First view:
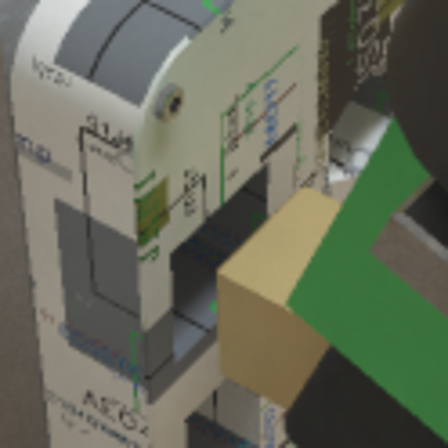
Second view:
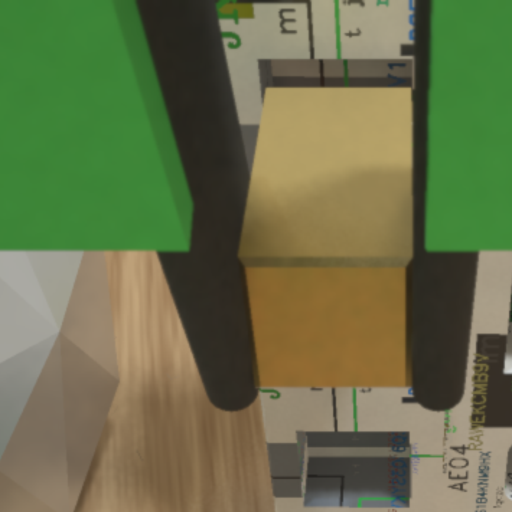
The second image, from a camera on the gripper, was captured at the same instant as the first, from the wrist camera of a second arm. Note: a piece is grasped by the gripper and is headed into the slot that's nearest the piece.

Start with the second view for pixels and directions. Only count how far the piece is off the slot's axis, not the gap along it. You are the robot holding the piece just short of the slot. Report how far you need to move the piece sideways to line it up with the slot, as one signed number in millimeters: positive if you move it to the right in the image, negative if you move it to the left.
-0.7 mm
